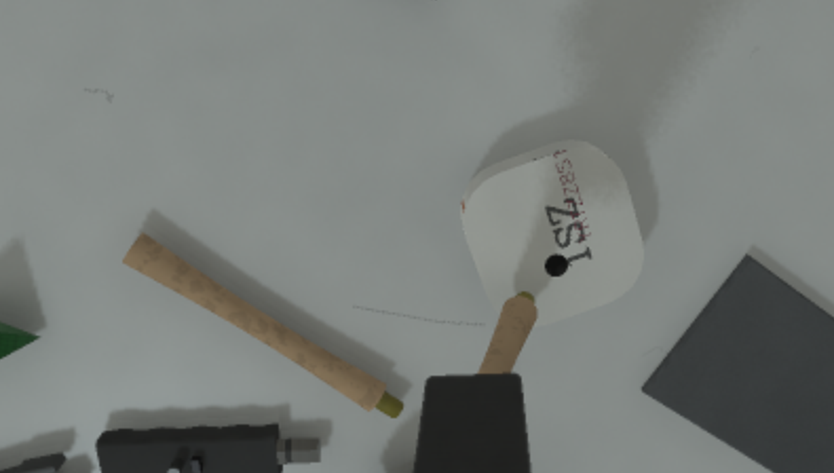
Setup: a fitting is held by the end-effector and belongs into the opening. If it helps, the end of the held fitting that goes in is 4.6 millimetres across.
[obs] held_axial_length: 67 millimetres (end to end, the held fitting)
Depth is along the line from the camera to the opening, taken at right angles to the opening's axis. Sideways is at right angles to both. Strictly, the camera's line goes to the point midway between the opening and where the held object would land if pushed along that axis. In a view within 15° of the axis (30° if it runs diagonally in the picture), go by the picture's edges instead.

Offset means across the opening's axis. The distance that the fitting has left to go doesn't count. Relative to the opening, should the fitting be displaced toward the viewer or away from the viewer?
Toward the viewer
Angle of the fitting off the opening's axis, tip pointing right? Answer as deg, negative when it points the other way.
19
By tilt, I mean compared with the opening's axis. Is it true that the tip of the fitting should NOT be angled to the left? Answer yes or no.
no
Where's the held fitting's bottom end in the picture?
(525, 299)
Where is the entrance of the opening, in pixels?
(556, 265)
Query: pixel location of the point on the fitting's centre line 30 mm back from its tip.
(496, 367)
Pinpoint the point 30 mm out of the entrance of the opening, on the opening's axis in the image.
(581, 313)
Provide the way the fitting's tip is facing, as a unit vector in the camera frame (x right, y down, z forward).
[0.17, -0.51, 0.84]
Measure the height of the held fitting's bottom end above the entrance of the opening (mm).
0.8 mm
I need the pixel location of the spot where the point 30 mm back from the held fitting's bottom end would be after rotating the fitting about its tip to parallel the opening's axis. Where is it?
(545, 353)
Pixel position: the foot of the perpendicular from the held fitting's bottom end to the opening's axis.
(557, 266)
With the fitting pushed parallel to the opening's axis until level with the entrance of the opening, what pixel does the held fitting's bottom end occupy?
(524, 298)
